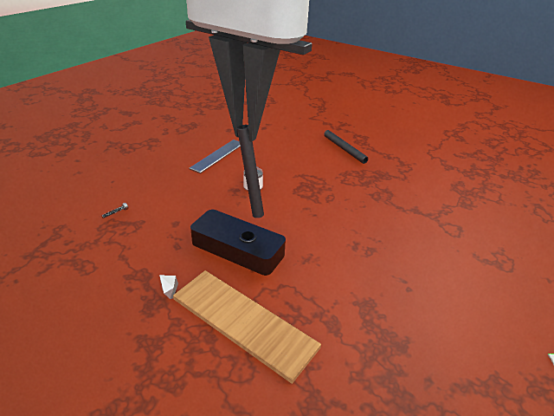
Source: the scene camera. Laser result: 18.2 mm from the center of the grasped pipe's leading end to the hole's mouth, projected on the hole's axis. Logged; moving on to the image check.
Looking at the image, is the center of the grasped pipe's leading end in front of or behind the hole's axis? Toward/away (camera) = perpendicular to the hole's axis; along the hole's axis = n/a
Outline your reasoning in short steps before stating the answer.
Tip at (258, 214), hole at (247, 235)
Gap along the axis ≈ 18.2 mm
Pushed straight in, it lands at (258, 230)
Its miss has a component of 5.5 px away from the viewer
Scale that way ≈ 0.69 px/mm
Offset = 5.5 / 0.69 = 8.0 mm
Answer: Behind

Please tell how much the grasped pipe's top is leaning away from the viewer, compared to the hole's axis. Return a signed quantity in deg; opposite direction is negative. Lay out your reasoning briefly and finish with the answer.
If it were straight, the grasped pipe would be seen about 52° from end-on
It's seen about 59° from end-on
Its top leans 59 - 52 = 7° away from the viewer, so its tip points toward the viewer
Answer: 7

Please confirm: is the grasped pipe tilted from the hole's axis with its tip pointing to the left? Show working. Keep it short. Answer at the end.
Tip at (258, 214)
50 mm back along its center line: (250, 165)
If it were straight, that would be at (259, 168)
The difference has a component of 9.1 px to the left
At about 1.17 px/mm, that's 9.1 / 1.17 = 7.8 mm
Its top leans asin(7.8 / 50) = 9° that way, so its tip points to the right
Answer: No
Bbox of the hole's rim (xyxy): [241, 231, 254, 239]
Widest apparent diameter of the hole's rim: 13 px
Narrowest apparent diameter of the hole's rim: 8 px
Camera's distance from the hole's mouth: 39.2 cm
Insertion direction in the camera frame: [-0.04, 0.80, 0.59]
